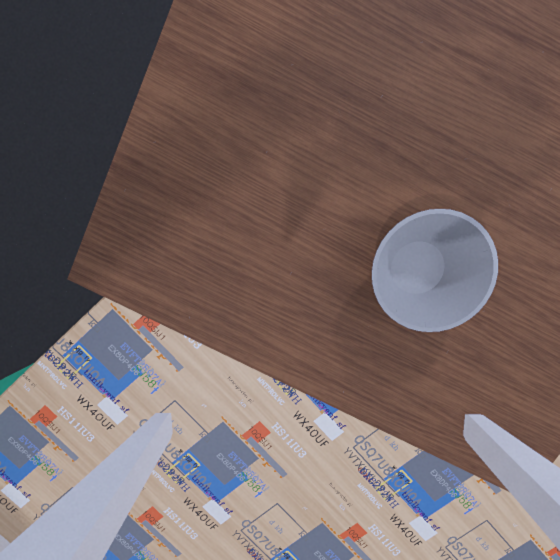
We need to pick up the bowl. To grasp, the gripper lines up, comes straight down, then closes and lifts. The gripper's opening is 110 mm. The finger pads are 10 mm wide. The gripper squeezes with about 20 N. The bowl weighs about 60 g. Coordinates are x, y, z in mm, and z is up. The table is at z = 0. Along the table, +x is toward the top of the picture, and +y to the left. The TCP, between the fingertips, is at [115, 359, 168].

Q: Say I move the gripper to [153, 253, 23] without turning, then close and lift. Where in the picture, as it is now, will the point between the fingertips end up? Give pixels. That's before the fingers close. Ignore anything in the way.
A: [426, 273]

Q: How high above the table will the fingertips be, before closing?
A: 23 mm

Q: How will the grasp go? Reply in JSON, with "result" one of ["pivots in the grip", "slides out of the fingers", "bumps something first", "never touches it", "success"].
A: {"result": "success"}
